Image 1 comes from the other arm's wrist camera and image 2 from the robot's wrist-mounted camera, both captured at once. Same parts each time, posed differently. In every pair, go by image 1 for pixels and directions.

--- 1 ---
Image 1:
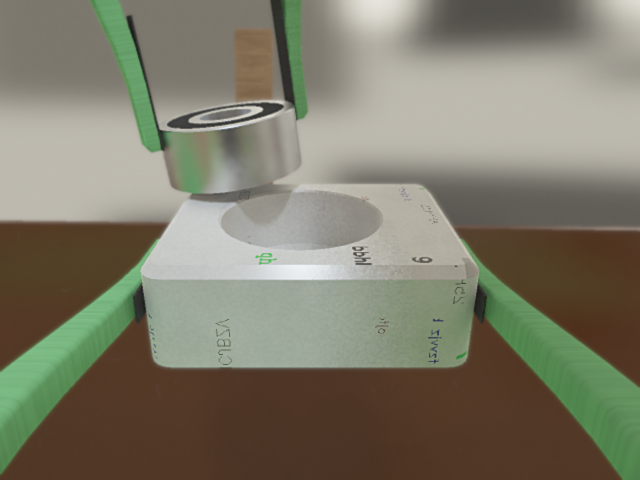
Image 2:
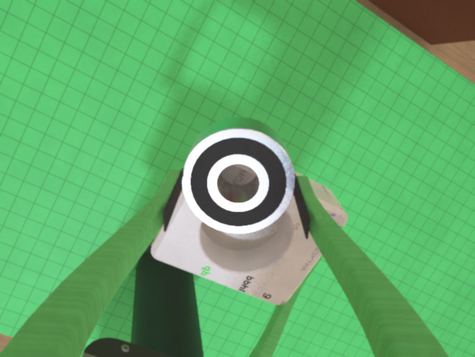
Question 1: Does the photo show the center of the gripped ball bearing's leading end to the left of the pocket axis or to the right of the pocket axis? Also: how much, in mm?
left, 18 mm

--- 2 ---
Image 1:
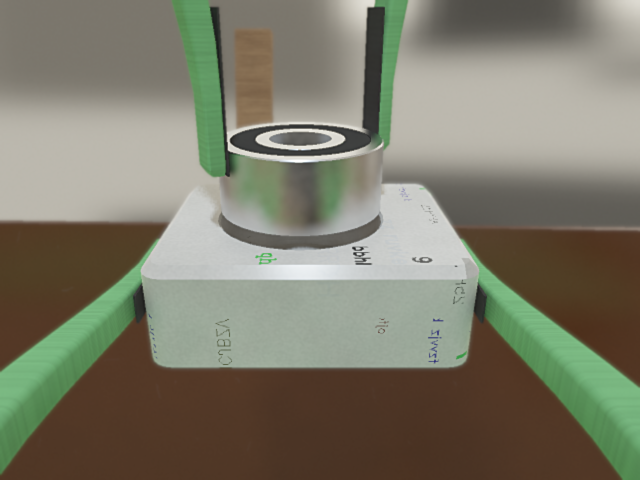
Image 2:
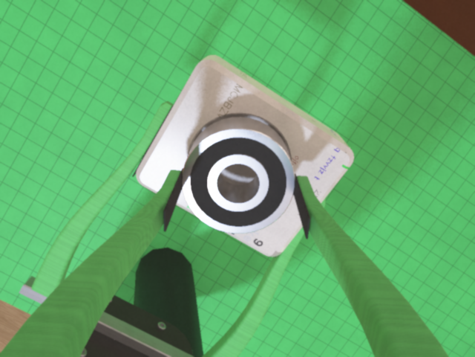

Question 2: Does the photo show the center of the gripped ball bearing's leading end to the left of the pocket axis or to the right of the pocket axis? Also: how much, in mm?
0 mm

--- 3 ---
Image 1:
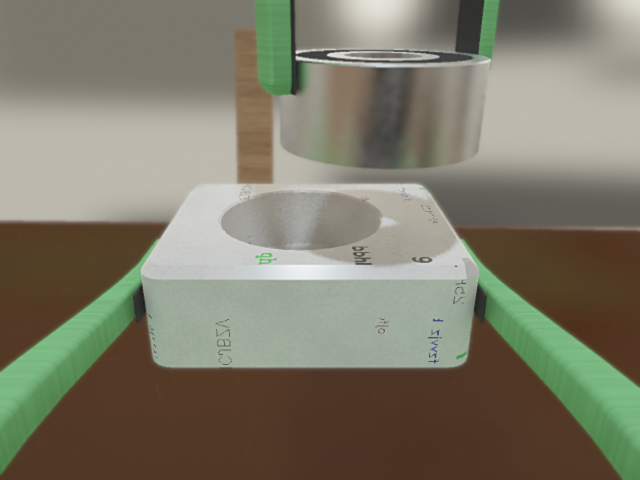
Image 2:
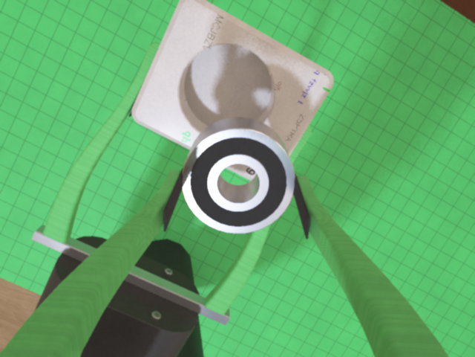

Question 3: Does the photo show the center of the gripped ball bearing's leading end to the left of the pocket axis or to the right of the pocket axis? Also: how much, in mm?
right, 17 mm

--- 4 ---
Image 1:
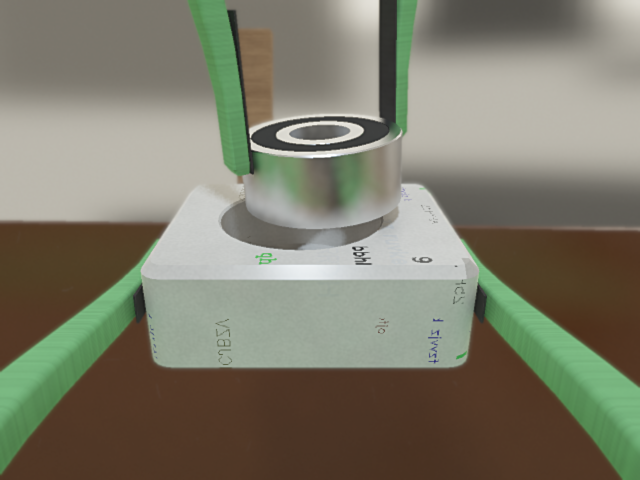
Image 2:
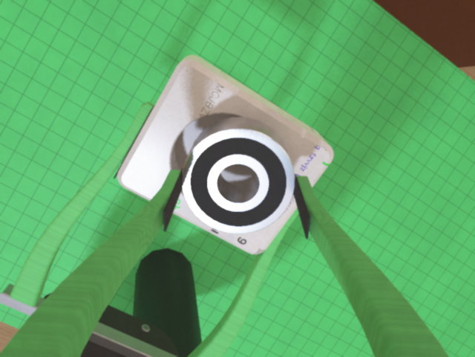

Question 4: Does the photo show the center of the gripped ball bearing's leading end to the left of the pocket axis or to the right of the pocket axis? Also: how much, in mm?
right, 6 mm

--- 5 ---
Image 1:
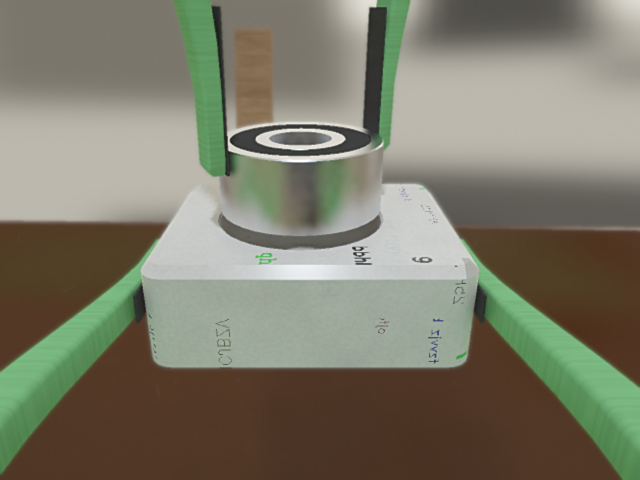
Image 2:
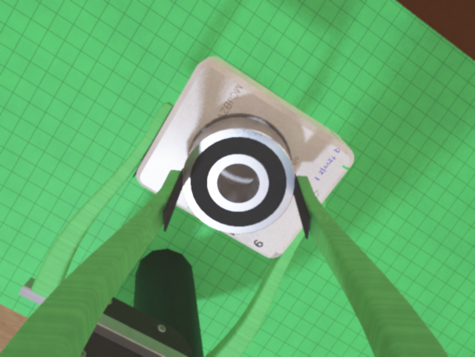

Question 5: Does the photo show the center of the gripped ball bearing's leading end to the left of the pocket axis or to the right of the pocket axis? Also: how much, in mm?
0 mm

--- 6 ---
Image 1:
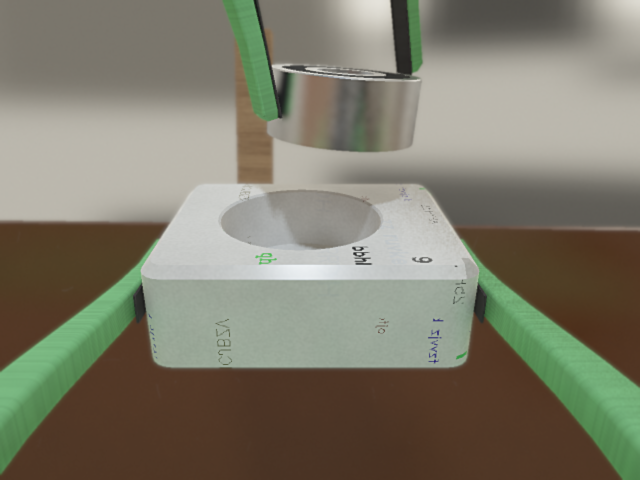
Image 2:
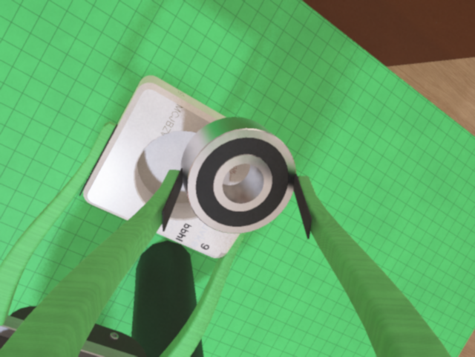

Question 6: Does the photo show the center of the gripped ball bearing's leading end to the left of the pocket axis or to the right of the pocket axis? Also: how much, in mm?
right, 10 mm
